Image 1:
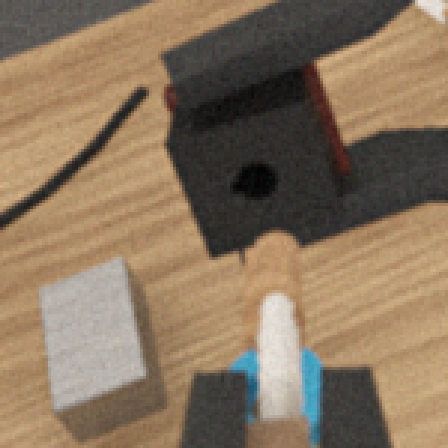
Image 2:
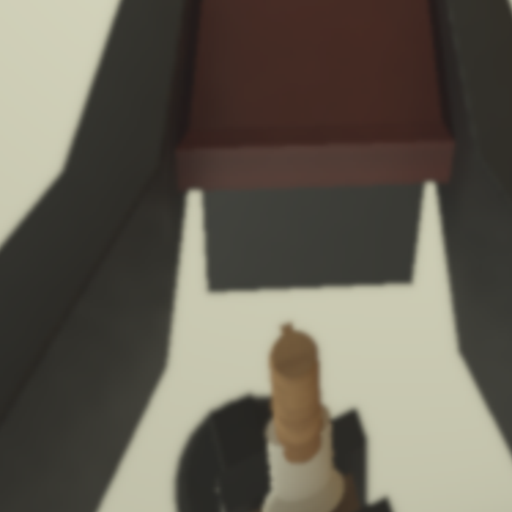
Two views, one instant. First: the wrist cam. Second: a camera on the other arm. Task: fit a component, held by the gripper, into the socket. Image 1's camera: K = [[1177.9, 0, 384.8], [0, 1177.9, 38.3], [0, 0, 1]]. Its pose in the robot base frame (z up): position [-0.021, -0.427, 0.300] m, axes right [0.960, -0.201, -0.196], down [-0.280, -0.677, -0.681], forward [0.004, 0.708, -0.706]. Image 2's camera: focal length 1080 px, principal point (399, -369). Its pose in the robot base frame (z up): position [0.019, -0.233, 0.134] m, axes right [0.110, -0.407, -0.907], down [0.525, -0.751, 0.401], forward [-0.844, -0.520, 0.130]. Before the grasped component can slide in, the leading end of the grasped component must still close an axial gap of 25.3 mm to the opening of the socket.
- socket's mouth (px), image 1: (256, 181)
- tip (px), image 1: (276, 249)
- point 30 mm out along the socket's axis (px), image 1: (251, 287)
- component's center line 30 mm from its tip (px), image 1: (281, 410)
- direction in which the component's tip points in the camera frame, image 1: [-0.10, -0.32, 0.94]
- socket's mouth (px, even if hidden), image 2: (310, 180)
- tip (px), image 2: (293, 353)
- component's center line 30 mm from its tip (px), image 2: (302, 480)
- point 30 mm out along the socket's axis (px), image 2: (305, 341)
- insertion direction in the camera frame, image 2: [0.06, -0.85, -0.52]
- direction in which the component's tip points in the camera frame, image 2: [0.01, -0.85, -0.52]
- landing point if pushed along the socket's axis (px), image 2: (296, 215)
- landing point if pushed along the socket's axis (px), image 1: (276, 165)

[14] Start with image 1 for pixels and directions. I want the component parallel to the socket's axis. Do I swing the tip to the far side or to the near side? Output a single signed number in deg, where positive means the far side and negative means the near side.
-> 2.5

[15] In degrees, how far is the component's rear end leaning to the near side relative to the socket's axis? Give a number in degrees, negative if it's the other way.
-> -2.5

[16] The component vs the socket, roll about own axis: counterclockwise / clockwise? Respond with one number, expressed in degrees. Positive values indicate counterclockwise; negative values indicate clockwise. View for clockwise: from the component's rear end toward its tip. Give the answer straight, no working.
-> -14.5

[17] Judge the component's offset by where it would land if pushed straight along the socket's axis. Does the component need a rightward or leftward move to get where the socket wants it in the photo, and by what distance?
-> Leftward, 3 mm

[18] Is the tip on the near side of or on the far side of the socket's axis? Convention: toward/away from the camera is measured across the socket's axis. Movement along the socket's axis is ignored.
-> near side

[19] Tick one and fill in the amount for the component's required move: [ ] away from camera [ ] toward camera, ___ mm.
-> Away from camera, 2 mm
